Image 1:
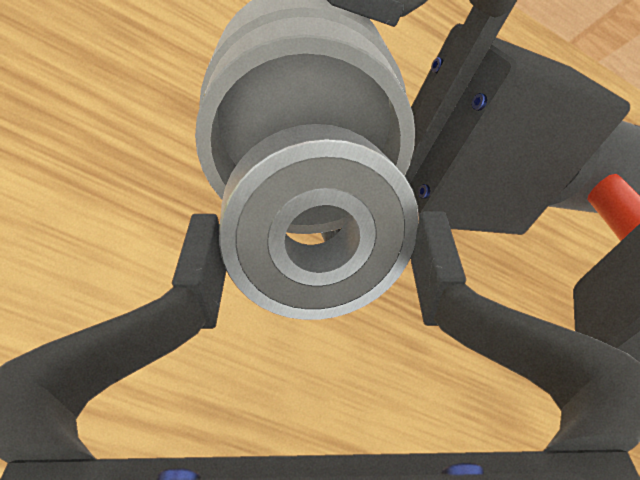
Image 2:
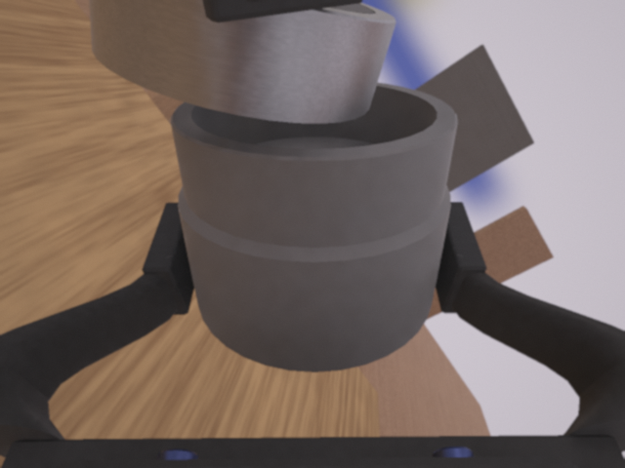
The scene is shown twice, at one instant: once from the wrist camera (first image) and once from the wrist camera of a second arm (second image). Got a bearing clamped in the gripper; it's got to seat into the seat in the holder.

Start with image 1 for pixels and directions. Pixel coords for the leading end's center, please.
(313, 214)
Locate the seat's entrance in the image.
(307, 151)
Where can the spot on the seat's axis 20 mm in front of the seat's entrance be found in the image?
(310, 200)
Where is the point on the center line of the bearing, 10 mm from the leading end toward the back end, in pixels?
(320, 233)
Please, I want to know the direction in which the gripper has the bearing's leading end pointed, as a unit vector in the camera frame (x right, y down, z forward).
[-0.18, -0.47, 0.87]
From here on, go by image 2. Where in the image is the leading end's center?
(242, 70)
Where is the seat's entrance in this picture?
(314, 106)
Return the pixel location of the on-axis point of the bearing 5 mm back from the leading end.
(246, 38)
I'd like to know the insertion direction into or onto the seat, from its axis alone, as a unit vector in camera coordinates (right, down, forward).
[0.00, 0.85, 0.53]
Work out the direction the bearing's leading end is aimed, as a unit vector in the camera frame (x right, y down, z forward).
[-0.24, 0.81, 0.54]
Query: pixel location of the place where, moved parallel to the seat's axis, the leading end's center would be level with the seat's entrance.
(246, 115)
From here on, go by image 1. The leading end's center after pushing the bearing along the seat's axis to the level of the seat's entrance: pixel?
(312, 197)
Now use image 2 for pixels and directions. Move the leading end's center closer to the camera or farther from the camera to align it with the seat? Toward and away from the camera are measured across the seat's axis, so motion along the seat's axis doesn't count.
farther
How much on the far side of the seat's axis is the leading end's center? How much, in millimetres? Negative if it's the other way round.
-4.6
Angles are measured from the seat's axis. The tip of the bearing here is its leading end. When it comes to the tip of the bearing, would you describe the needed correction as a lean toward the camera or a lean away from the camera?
Toward
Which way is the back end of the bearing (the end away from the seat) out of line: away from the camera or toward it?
Toward it
